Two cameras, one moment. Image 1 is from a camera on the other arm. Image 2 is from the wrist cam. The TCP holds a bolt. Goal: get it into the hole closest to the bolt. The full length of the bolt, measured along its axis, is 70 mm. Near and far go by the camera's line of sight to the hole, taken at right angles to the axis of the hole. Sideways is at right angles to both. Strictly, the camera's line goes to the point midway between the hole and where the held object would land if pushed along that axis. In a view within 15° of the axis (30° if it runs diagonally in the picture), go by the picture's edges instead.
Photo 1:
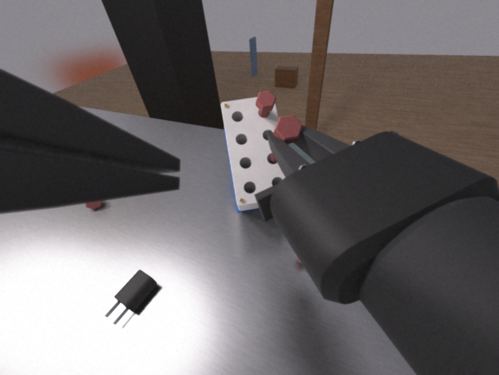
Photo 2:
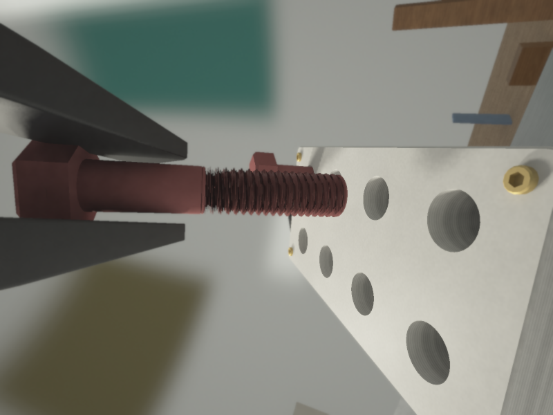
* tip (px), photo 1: (276, 157)
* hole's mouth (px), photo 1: (273, 158)
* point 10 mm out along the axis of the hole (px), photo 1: (274, 155)
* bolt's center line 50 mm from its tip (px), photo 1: (284, 137)
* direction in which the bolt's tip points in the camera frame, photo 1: [-0.02, 0.19, 0.98]
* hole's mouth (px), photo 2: (375, 198)
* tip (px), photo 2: (337, 195)
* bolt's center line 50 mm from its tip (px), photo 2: (140, 187)
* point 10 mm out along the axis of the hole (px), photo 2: (344, 197)
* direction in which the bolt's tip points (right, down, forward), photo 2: [0.97, 0.03, 0.26]
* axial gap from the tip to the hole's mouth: 14 mm
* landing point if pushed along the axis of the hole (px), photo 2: (382, 197)
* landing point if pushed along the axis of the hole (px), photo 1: (274, 161)
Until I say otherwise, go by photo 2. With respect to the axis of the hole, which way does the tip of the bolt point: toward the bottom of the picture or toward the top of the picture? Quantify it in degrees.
0°
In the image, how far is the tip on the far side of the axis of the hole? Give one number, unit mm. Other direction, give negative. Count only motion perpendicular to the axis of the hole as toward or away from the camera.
-4
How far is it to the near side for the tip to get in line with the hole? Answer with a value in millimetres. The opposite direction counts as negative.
-4
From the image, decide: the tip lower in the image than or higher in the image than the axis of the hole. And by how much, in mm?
0 mm
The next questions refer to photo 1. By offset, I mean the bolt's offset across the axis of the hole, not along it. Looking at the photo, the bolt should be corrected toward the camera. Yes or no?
No
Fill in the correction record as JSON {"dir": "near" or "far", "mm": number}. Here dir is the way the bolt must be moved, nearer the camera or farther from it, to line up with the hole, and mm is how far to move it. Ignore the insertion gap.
{"dir": "far", "mm": 2}
